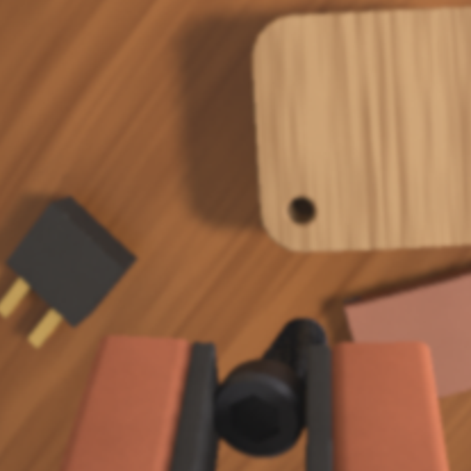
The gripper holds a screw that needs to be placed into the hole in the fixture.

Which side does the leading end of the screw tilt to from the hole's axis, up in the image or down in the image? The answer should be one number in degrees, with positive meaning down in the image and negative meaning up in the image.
-2
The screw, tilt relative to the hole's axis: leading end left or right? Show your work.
Leading end at [304, 338]
20 mm back along its center line: [262, 406]
If it were straight, that would be at [284, 403]
The difference has a component of 22.3 px left
At about 10.25 px/mm, that's 22.3 / 10.25 = 2.2 mm
Its tail end leans asin(2.2 / 20) = 6° that way, so its leading end points right
Final answer: right
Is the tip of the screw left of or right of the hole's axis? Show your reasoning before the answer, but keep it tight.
Leading end at [304, 338], hole at [300, 211]
Gap along the axis ≈ 79.7 mm
Pushed straight in, it lands at [338, 223]
Its miss has a component of 38.5 px right
Scale that way ≈ 4.51 px/mm
Offset = 38.5 / 4.51 = 8.5 mm
Final answer: right
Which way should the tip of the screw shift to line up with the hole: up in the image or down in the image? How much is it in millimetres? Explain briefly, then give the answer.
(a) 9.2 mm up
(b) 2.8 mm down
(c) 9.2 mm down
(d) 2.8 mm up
Leading end at [304, 338], hole at [300, 211]
Gap along the axis ≈ 79.7 mm
Pushed straight in, it lands at [338, 223]
Its miss has a component of 12.3 px down in the image
Scale that way ≈ 4.44 px/mm
Offset = 12.3 / 4.44 = 2.8 mm
Final answer: d
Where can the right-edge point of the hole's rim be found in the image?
[314, 211]
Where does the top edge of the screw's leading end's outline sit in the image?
[303, 316]
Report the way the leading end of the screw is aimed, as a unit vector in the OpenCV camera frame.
[0.16, -0.05, 0.99]
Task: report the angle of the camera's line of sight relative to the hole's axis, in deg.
11°
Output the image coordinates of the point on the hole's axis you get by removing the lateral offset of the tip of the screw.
[234, 314]
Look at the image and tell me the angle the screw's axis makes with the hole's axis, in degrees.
6°
